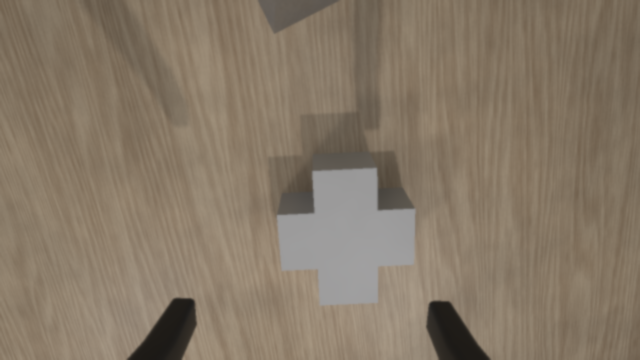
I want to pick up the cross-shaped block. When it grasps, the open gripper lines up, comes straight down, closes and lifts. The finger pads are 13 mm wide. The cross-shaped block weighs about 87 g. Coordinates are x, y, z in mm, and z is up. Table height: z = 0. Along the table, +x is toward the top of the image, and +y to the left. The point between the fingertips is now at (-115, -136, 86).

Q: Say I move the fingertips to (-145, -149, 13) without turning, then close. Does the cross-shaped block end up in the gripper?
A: Yes.
